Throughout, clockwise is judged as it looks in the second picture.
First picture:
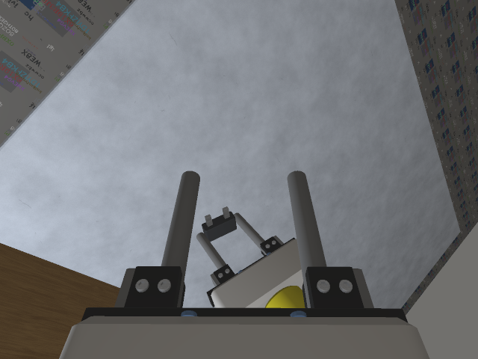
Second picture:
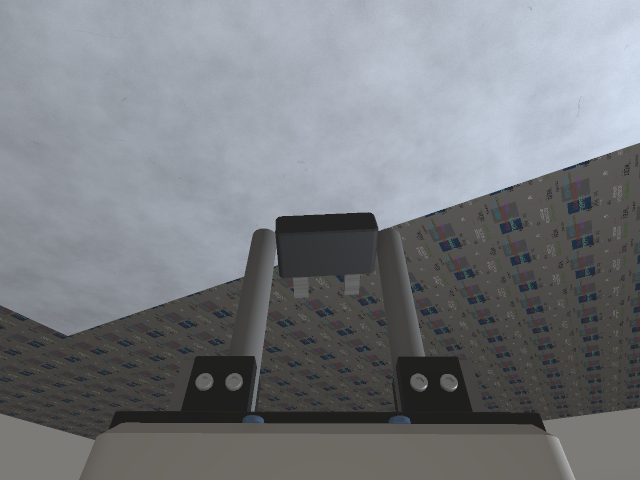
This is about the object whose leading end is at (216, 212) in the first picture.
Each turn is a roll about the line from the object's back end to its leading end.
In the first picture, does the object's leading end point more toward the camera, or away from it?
toward

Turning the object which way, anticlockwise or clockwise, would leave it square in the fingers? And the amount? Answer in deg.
clockwise, 5°
